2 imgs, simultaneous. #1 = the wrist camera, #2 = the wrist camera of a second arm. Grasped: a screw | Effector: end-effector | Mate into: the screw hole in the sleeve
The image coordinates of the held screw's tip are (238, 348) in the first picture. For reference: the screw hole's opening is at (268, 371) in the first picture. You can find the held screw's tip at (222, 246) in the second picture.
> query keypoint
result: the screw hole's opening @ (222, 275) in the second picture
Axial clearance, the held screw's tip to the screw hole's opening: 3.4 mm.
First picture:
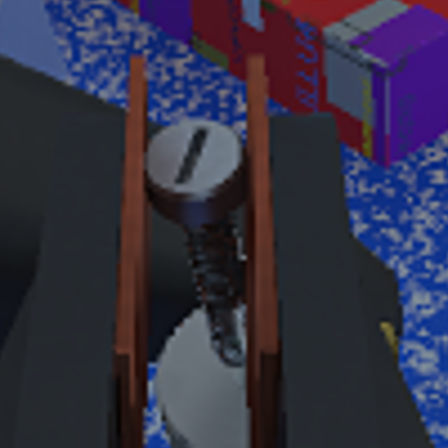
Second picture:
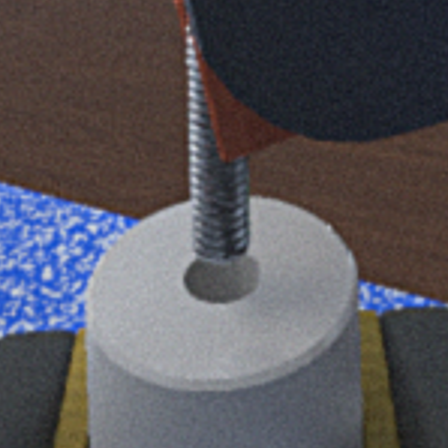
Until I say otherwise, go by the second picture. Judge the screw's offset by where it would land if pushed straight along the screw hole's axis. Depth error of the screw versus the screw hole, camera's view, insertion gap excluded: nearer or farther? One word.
nearer
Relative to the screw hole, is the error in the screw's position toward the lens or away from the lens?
Toward the lens
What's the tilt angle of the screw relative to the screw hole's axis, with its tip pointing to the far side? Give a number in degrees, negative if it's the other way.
0
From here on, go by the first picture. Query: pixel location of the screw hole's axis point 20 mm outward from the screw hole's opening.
(236, 228)
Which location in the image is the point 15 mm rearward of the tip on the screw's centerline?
(212, 240)
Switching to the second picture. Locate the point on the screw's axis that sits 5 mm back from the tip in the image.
(219, 173)
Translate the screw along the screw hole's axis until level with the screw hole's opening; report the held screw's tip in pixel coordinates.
(223, 296)
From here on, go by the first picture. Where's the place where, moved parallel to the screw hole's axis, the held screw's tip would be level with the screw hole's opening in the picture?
(244, 371)
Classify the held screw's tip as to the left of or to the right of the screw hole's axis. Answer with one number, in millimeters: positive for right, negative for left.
-1.9
